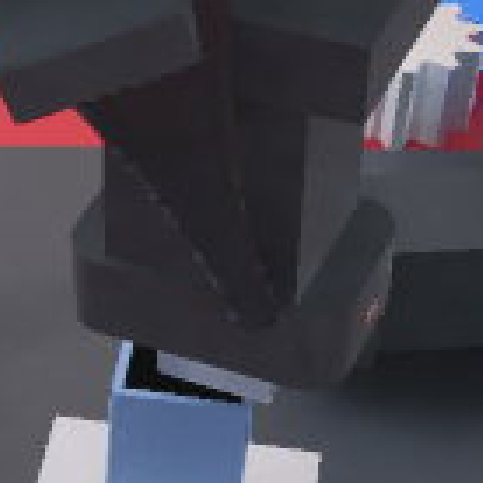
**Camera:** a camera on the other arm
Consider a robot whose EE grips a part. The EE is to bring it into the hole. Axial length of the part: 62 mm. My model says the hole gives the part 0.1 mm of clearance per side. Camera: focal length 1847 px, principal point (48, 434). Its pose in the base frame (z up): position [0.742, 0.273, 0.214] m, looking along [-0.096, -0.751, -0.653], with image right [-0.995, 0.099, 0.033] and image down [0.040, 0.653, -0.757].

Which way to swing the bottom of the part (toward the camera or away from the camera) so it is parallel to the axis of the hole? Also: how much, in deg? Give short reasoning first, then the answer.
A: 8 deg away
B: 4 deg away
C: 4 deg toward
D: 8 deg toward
If it were straight, the part would be seen about 52° from end-on
It's seen about 48° from end-on
Its tail end leans 52 - 48 = 4° toward the camera, so its bottom points away from the camera
So: C

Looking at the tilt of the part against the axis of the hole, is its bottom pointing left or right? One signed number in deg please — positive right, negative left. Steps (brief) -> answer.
Bottom at (227, 365)
50 mm back along its center line: (240, 42)
If it were straight, that would be at (269, 28)
The difference has a component of 27.5 px left
At about 8.7 px/mm, that's 27.5 / 8.7 = 3.2 mm
Its tail end leans asin(3.2 / 50) = 4° that way, so its bottom points right
So: +4

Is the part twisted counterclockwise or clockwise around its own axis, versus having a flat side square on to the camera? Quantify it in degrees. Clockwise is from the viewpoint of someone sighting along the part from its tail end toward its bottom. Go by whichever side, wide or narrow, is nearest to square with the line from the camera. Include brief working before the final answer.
Across its bottom, its midline runs from (175, 350) to (281, 380)
Square to the camera, that would run from (171, 363) to (284, 367)
So it's rolled about 21° clockwise
So: 21 deg clockwise

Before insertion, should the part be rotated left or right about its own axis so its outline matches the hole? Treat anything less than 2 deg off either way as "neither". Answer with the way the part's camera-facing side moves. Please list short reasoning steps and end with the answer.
Across its bottom, its midline runs from (175, 350) to (281, 380)
Matched to the hole, that would run from (171, 360) to (284, 370)
So it's rolled about 16° left
So: right

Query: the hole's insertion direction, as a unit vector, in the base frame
[0.00, 0.00, -1.00]

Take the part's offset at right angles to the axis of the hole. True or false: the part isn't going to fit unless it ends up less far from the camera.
False

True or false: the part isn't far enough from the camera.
True

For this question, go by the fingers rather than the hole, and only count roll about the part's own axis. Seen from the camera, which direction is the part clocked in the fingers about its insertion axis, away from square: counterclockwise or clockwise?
clockwise

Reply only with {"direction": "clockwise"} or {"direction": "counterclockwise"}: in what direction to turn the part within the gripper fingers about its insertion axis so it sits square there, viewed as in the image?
{"direction": "counterclockwise"}

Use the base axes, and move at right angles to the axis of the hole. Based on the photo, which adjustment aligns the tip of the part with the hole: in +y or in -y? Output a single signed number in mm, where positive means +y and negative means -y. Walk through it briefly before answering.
Move right ≈ -5.3 mm, along [-0.97, 0.23, 0.00]
Move away from the camera ≈ 2.4 mm, along [-0.23, -0.97, 0.00]
y: -5.3 × 0.23 + 2.4 × -0.97 = -3.5 mm
So: -3.5

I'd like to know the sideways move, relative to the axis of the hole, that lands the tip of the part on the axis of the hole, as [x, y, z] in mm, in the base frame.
[4.6, -3.6, 0.0]
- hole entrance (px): (187, 371)
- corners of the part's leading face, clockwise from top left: (189, 328), (293, 358), (267, 403), (161, 372)
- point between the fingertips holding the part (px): (242, 224)
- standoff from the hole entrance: 3.8 mm
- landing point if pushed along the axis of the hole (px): (225, 387)
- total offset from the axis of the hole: 5.9 mm
